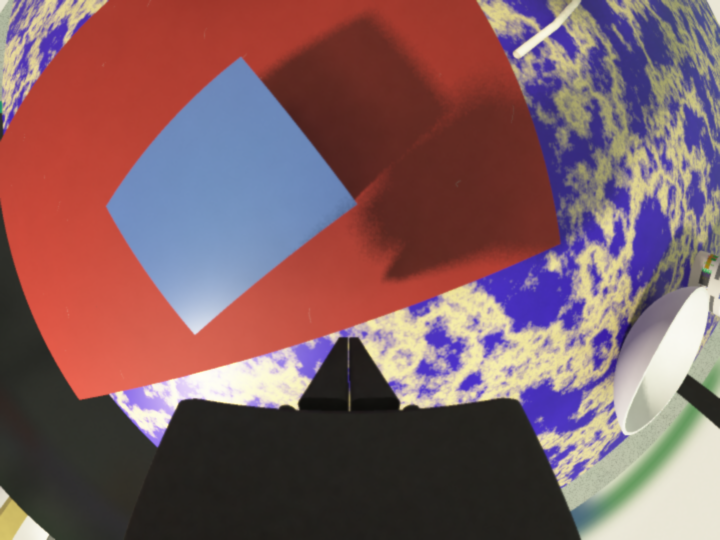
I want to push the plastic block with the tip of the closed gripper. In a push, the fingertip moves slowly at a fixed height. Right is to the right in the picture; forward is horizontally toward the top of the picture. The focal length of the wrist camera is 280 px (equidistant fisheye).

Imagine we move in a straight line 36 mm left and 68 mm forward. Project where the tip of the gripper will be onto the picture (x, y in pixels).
(253, 180)

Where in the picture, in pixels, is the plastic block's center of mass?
(235, 198)

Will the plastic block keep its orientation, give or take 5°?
No.
